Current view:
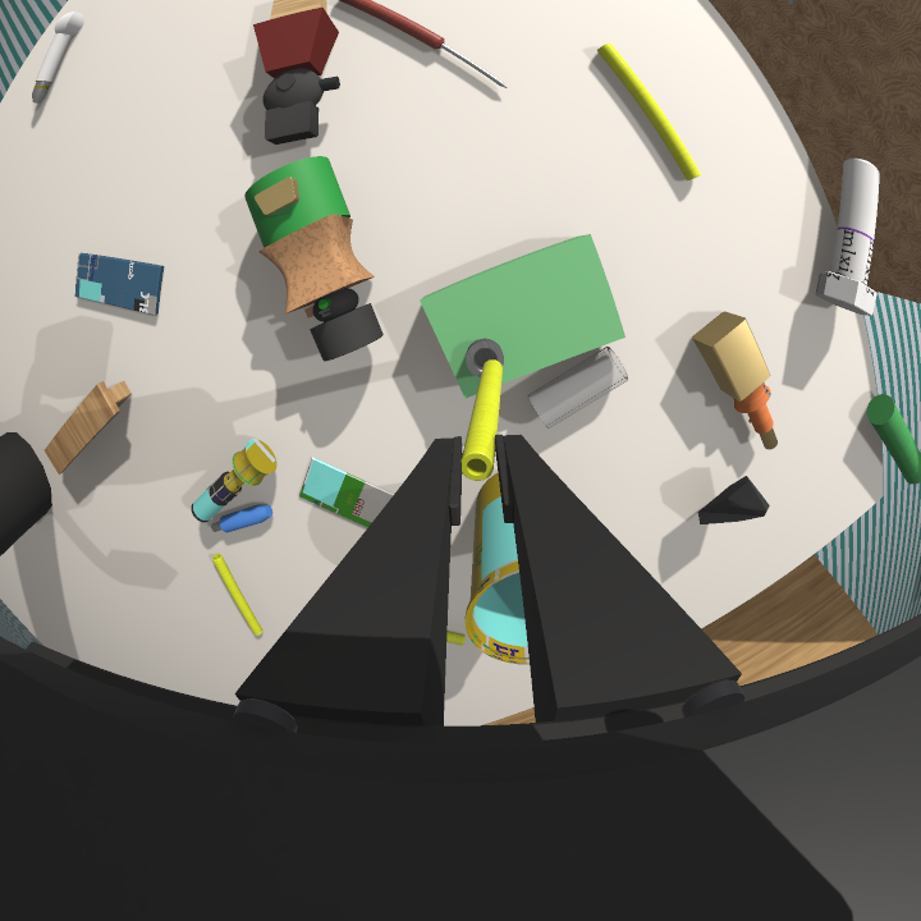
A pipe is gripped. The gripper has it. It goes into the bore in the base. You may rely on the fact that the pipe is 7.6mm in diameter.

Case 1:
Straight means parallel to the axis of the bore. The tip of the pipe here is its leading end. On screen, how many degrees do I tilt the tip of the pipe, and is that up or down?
3.3°, down

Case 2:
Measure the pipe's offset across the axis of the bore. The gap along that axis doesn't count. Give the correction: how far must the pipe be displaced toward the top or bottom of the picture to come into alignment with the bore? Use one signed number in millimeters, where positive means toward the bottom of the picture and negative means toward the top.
-2.9 mm

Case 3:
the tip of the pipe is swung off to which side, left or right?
right

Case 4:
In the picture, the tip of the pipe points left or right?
right

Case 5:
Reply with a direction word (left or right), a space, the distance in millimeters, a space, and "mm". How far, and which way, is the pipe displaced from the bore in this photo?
right 2.8 mm

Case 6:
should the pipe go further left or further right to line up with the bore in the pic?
further left
